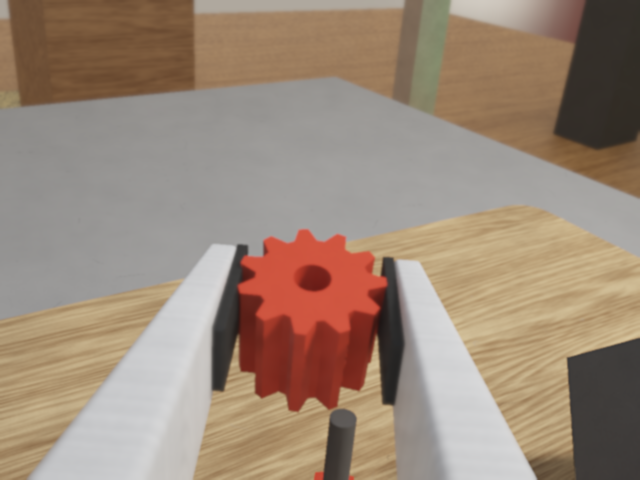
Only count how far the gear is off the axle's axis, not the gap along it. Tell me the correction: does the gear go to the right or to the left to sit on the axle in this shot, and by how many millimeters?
To the right, 8.9 millimeters
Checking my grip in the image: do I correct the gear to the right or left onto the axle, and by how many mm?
Right, 8.9 mm
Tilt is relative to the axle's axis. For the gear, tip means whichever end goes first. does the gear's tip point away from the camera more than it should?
yes
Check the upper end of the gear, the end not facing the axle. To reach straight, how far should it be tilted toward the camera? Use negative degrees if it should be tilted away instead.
-15°
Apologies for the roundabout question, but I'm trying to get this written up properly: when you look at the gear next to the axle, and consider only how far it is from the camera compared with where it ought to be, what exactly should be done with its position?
Move it closer to the camera
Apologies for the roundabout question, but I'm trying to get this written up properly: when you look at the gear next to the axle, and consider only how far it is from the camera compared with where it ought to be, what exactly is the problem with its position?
It's too far from the camera
